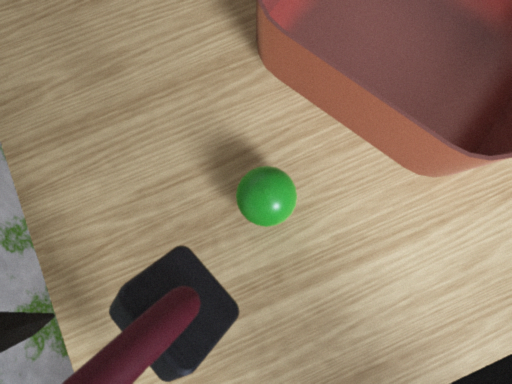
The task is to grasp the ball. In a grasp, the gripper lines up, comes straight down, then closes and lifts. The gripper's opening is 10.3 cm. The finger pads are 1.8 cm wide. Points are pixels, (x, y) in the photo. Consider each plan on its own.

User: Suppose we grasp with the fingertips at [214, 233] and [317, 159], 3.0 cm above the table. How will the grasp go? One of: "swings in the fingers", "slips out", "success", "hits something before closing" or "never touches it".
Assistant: success

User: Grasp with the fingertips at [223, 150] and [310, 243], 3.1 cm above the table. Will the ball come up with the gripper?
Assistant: Yes

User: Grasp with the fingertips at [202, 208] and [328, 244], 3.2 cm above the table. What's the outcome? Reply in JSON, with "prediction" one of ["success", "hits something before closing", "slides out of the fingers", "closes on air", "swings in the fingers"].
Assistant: {"prediction": "slides out of the fingers"}
